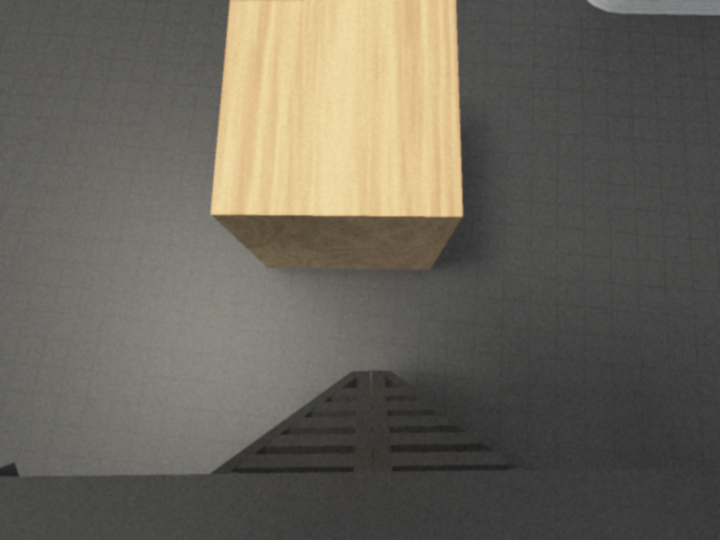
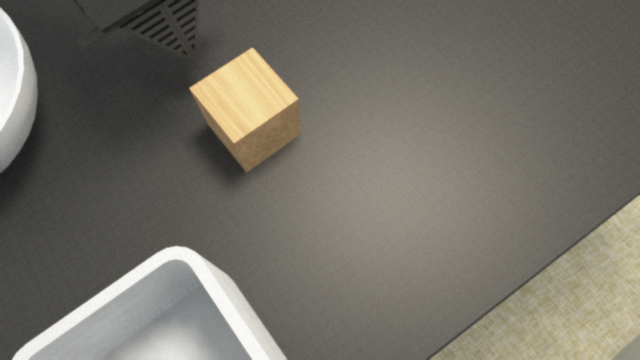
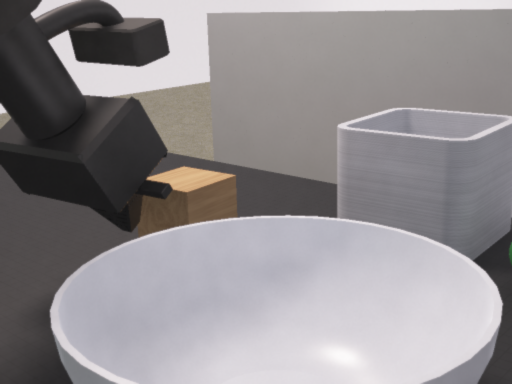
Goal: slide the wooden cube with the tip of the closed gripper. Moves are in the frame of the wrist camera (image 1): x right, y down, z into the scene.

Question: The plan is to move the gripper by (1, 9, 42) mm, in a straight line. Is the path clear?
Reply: No.

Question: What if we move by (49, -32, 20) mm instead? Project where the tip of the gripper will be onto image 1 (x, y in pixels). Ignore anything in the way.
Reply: (543, 254)

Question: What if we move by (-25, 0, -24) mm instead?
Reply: (237, 424)
